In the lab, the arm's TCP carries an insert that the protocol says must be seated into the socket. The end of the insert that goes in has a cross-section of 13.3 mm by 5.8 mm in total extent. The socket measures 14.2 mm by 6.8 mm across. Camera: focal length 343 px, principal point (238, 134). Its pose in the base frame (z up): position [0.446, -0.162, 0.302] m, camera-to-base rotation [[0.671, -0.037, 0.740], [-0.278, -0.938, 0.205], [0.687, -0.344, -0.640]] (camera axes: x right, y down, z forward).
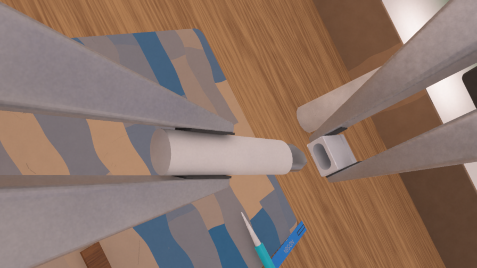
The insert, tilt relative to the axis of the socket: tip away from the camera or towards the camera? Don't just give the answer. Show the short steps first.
If it were straight, the insert would be seen about 33° from end-on
It's seen about 36° from end-on
Its rear end leans 36 - 33 = 3° away from the camera, so its tip points towards the camera
Answer: Towards

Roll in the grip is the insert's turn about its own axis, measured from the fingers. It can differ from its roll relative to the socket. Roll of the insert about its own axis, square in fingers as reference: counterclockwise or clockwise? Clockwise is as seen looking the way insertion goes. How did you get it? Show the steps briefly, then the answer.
Across its tip, its midline runs from (301, 152) to (305, 164)
Square in the fingers, that would run from (303, 151) to (303, 164)
So it's rolled about 31° counterclockwise
Answer: Counterclockwise

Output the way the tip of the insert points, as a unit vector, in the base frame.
[0.99, -0.13, 0.04]

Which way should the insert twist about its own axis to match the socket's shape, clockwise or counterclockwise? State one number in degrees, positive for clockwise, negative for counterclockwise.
3

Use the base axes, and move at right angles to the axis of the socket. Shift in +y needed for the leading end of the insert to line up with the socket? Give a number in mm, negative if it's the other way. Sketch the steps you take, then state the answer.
Move down in the image ≈ 0.8 mm, along [0.00, -0.99, -0.15]
Move away from the camera ≈ 3.1 mm, along [0.02, 0.15, -0.99]
y: 0.8 × -0.99 + 3.1 × 0.15 = -0.3 mm
Answer: -0.3

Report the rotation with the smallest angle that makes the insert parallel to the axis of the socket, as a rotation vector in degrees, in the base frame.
[0, 1, 8]

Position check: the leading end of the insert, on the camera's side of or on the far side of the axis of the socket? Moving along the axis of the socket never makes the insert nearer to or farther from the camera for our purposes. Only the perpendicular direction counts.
Camera's side

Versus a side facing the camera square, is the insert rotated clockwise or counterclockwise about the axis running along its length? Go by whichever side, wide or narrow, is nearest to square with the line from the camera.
Counterclockwise
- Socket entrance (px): (321, 156)
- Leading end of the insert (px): (303, 158)
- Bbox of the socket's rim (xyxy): [312, 143, 330, 169]
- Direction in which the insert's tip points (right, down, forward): [0.73, 0.08, 0.68]
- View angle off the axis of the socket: 30 deg

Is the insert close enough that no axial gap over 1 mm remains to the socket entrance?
No
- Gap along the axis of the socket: 21.3 mm
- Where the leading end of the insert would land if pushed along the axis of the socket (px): (326, 154)
